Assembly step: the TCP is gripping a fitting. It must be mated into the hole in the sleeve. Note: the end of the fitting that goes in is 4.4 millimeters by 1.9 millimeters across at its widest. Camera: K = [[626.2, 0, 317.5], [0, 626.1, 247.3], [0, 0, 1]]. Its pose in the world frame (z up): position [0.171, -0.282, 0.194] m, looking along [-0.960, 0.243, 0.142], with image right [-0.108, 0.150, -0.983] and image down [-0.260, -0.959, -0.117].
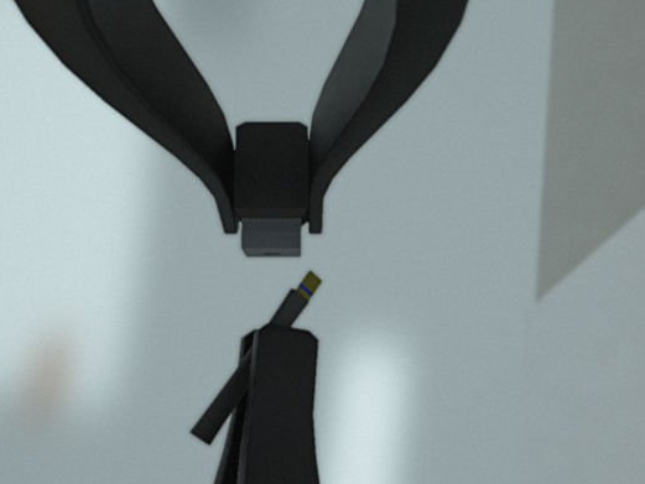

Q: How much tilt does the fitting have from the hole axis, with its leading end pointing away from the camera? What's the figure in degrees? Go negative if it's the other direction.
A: 7

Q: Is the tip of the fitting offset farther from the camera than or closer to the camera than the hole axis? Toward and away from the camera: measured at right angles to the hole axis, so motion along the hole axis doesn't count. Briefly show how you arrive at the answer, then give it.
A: Leading end at (314, 274), hole at (272, 254)
Gap along the axis ≈ 3.7 mm
Pushed straight in, it lands at (314, 258)
Its miss has a component of 4.7 px farther from the camera
Scale that way ≈ 0.76 px/mm
Offset = 4.7 / 0.76 = 6.2 mm
=> farther

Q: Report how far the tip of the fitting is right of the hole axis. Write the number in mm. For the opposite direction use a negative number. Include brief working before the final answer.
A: Leading end at (314, 274), hole at (272, 254)
Gap along the axis ≈ 3.7 mm
Pushed straight in, it lands at (314, 258)
Its miss has a component of 42.3 px right
Scale that way ≈ 4.48 px/mm
Offset = 42.3 / 4.48 = 9.4 mm
=> 9.4

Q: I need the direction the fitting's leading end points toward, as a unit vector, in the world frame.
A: [-0.11, 0.90, -0.42]

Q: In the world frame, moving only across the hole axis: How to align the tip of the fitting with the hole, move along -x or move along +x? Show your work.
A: Move right ≈ -9.4 mm, along [-0.15, 0.15, -0.98]
Move farther from the camera ≈ -6.1 mm, along [-0.99, 0.06, 0.16]
x: -9.4 × -0.15 + -6.1 × -0.99 = 7.4 mm
=> +x

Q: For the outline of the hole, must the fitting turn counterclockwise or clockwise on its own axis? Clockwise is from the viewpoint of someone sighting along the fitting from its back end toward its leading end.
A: counterclockwise

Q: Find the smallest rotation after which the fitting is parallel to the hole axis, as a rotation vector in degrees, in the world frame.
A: [33, -1, -11]

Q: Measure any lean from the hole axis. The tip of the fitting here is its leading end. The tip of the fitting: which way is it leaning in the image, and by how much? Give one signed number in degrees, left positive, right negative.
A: -34°

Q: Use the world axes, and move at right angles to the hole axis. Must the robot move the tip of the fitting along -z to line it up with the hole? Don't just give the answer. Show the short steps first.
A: Move right ≈ -9.4 mm, along [-0.15, 0.15, -0.98]
Move farther from the camera ≈ -6.1 mm, along [-0.99, 0.06, 0.16]
z: -9.4 × -0.98 + -6.1 × 0.16 = 8.2 mm
=> no
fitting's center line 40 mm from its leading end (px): (208, 426)
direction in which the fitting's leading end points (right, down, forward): [0.56, -0.79, 0.27]
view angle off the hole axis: 80 degrees
